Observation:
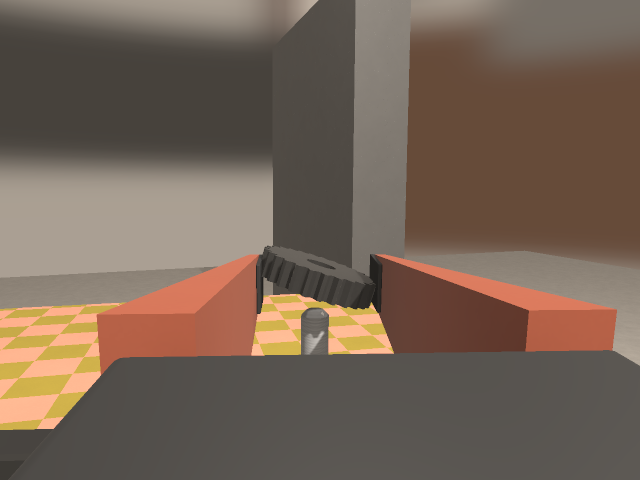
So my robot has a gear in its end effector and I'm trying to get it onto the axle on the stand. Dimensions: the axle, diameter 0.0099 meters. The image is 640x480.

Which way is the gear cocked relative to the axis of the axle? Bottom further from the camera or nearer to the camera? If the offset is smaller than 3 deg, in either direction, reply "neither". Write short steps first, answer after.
If it were straight, the gear would be seen about 78° from end-on
It's seen about 80° from end-on
Its top leans 80 - 78 = 2° further from the camera, so its bottom points nearer to the camera
So: neither
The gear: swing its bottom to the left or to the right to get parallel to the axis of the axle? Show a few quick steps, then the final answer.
Bottom at x=313, y=287
10 mm back along its center line: x=322, y=261
If it were straight, that would be at x=313, y=259
The difference has a component of 8.4 px to the right
At about 2.81 px/mm, that's 8.4 / 2.81 = 3.0 mm
Its top leans asin(3.0 / 10) = 17° that way, so its bottom points to the left
So: Right
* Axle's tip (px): x=315, y=309
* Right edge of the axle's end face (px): x=323, y=309
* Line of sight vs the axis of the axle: 75 deg
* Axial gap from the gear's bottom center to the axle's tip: 7.9 mm
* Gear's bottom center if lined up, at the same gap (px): x=315, y=287
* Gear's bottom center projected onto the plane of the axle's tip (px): x=313, y=309
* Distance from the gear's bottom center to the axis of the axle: 0.7 mm
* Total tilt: 17 deg
